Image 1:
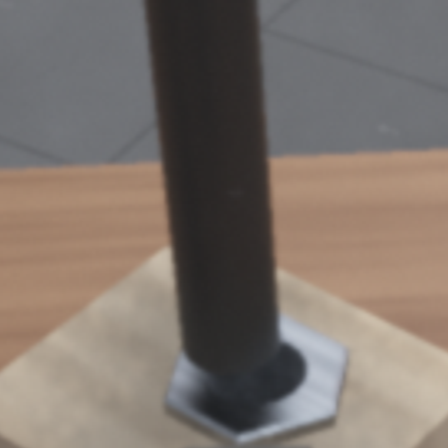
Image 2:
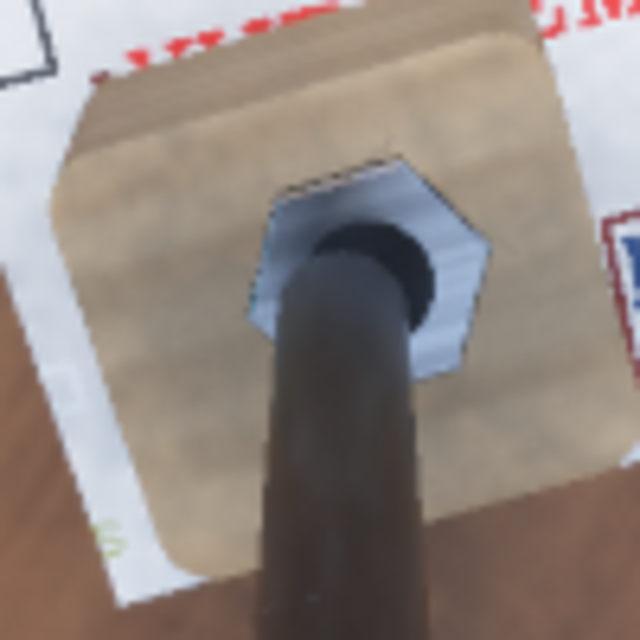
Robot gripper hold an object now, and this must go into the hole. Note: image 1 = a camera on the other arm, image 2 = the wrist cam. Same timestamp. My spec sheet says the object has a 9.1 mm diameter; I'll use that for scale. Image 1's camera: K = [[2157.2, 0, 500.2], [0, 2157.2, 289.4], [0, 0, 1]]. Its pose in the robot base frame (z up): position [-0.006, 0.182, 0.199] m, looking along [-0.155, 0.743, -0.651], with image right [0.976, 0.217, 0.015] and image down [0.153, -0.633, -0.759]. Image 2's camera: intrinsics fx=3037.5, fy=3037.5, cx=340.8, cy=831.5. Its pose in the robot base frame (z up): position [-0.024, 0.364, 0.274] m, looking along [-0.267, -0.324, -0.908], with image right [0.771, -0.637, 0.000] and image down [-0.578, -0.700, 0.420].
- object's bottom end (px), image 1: (231, 341)
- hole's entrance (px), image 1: (256, 370)
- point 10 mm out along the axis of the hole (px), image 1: (250, 288)
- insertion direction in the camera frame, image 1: [-0.02, 0.76, 0.65]
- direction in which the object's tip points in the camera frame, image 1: [-0.02, 0.76, 0.65]
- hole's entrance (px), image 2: (369, 286)
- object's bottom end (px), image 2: (342, 315)
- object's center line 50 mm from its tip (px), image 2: (341, 556)
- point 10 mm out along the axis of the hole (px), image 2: (370, 323)
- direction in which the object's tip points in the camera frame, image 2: [0.00, -0.42, 0.91]
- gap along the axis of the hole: 3.0 mm
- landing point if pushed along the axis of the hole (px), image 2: (342, 304)
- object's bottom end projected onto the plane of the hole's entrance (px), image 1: (233, 365)

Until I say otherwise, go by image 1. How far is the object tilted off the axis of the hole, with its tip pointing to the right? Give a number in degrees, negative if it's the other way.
0.0

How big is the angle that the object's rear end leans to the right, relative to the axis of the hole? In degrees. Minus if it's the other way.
0.0

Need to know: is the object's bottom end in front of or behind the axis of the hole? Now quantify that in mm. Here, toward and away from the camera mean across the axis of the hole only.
behind, 1.0 mm

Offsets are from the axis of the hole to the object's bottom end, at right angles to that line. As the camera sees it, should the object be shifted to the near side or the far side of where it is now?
the near side
